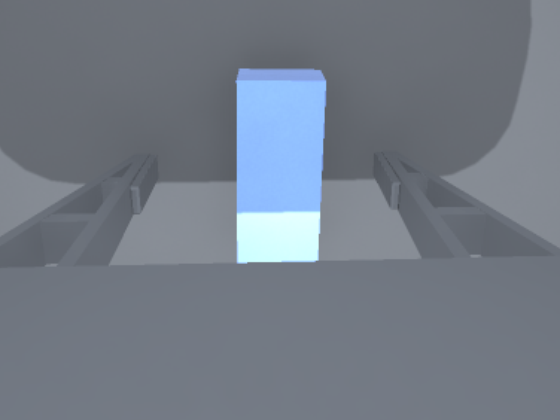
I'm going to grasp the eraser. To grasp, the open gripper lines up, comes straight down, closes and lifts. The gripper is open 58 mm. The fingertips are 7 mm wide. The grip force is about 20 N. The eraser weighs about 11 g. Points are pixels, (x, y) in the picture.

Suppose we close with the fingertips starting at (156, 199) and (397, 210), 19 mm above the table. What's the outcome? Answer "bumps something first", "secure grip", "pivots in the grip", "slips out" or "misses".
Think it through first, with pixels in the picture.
Way in: clear.
Between the pads: nothing. They close 7 mm short of it.
Answer: misses
